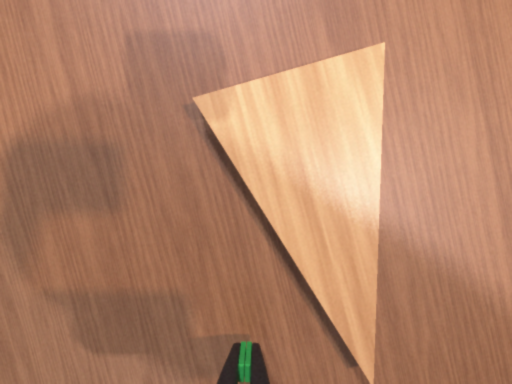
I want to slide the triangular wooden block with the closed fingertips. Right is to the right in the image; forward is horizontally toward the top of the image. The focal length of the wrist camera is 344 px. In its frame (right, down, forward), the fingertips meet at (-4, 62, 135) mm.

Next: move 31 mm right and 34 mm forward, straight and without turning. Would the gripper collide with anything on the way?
Yes

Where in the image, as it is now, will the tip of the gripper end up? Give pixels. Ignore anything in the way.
(326, 265)

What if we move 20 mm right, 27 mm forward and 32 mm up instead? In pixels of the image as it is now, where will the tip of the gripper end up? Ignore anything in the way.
(309, 317)
